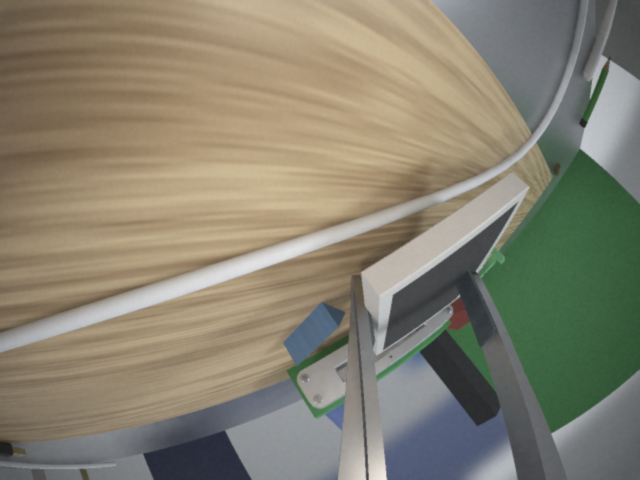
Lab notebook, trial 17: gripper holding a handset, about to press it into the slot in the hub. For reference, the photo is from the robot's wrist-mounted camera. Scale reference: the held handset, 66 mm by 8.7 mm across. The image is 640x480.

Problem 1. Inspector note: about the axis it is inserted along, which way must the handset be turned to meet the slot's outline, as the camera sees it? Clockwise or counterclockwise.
counterclockwise
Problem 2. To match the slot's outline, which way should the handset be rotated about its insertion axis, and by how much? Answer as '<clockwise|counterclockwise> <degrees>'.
counterclockwise 3
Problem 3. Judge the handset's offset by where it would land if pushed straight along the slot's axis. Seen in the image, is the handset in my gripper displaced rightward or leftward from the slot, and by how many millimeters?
Rightward, 19.8 mm
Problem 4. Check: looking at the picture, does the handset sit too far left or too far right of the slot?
Too far right
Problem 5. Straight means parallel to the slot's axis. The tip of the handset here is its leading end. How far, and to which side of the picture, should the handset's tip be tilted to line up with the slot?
9° to the left
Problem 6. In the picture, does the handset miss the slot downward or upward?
It misses upward in the picture.
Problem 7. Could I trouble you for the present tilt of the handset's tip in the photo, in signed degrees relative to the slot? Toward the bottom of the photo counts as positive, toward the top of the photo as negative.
-6°
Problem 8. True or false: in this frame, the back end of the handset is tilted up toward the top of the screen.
False
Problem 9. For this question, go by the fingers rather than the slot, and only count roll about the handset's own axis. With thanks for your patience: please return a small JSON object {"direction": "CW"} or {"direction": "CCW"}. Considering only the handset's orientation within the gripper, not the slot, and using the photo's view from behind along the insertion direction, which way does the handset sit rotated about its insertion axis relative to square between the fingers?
{"direction": "CCW"}
